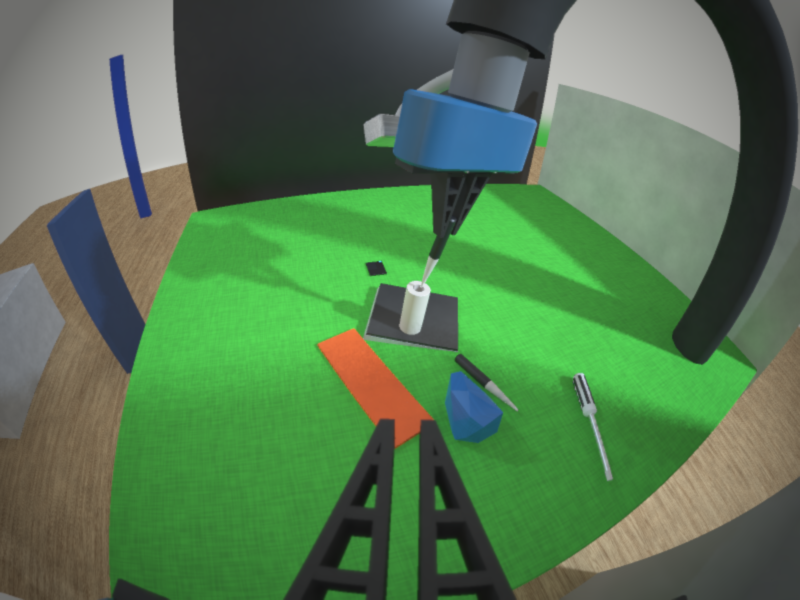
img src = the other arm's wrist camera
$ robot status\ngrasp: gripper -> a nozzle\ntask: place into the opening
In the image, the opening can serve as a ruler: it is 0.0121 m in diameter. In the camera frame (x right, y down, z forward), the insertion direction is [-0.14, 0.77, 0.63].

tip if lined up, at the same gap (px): (418, 287)
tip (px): (421, 287)
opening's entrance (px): (418, 288)
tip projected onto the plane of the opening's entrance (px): (420, 288)
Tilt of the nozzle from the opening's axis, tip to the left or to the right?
left
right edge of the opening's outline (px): (424, 289)
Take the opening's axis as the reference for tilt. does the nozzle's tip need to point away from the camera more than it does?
no
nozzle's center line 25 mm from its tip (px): (429, 268)
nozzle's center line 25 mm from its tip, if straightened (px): (425, 266)
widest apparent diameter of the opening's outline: 12 px
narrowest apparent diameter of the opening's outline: 7 px
